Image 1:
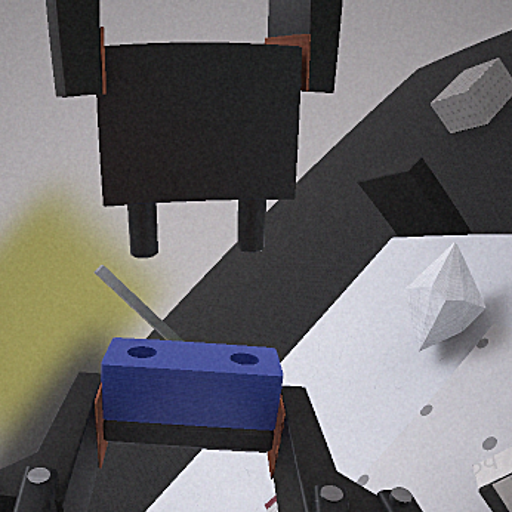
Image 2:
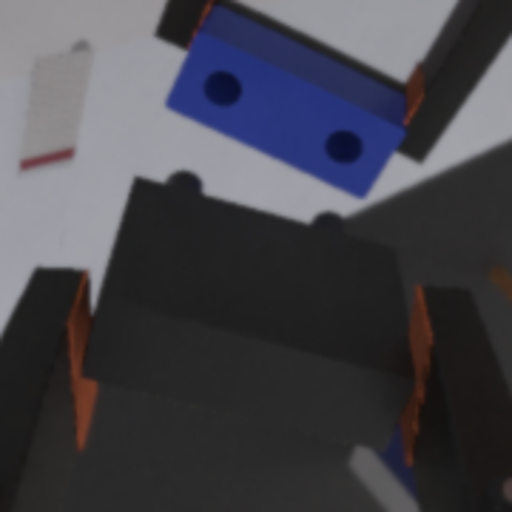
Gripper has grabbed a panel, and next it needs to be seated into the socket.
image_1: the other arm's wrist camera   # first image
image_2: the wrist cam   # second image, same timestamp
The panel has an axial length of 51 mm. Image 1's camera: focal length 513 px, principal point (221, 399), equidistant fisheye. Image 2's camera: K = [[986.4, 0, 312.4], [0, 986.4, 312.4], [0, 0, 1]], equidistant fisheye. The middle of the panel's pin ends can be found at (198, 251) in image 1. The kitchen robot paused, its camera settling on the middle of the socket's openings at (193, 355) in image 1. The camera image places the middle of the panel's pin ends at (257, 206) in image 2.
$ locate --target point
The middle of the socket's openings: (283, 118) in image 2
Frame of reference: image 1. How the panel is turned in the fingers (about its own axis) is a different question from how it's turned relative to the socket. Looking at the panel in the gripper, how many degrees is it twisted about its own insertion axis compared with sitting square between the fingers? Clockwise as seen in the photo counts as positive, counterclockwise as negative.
14.1°
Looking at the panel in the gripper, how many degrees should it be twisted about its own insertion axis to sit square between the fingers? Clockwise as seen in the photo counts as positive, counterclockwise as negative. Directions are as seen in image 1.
-14.1°
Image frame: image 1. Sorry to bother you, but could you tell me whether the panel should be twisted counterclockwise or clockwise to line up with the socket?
Clockwise
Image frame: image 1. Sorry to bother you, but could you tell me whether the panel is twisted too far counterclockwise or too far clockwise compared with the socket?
Counterclockwise
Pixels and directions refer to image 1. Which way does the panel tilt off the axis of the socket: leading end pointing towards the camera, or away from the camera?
Away
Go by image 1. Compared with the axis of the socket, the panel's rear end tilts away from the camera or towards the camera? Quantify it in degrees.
Towards, 7.6°
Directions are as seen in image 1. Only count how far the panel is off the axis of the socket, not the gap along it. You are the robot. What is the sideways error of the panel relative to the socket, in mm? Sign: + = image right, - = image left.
-0.7 mm
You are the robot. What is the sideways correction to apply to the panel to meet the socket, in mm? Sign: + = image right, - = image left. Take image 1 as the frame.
+0.7 mm
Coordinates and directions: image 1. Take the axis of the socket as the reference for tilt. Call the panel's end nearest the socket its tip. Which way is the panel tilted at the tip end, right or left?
Right
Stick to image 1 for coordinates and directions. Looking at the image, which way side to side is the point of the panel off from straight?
Right
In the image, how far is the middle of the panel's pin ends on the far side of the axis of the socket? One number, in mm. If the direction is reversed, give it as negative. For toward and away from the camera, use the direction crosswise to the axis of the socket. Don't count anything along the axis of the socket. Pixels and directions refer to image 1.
4.6
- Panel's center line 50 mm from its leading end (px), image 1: (197, 49)
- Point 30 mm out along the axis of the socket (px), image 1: (201, 241)
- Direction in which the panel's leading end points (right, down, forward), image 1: [-0.01, 0.81, 0.58]
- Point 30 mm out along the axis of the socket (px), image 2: (261, 195)
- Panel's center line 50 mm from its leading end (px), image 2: (248, 374)
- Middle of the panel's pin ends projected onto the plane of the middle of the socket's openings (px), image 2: (277, 137)
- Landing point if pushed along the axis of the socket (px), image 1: (191, 348)
